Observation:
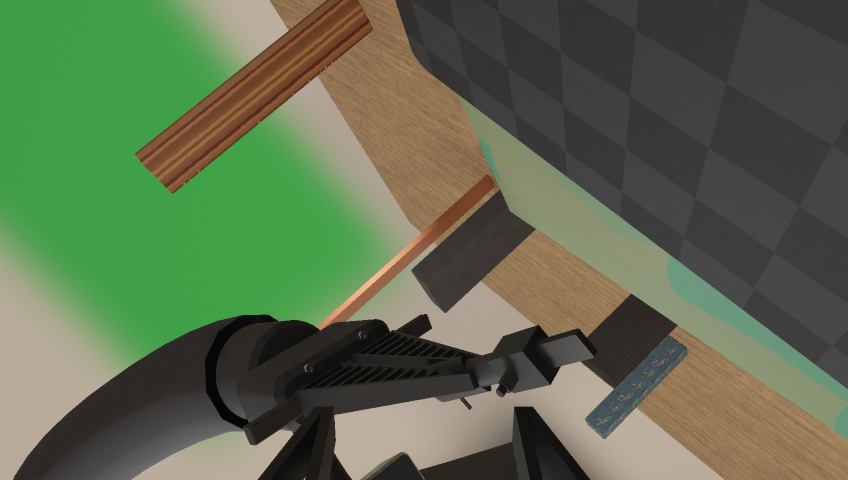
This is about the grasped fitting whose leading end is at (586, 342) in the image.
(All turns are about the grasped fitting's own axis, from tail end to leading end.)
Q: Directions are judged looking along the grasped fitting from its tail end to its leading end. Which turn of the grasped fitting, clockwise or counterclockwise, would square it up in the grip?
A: Counterclockwise
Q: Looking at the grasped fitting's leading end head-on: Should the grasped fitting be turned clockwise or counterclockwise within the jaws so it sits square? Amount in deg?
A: Clockwise, 16°
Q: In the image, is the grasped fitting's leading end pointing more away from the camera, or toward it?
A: Toward
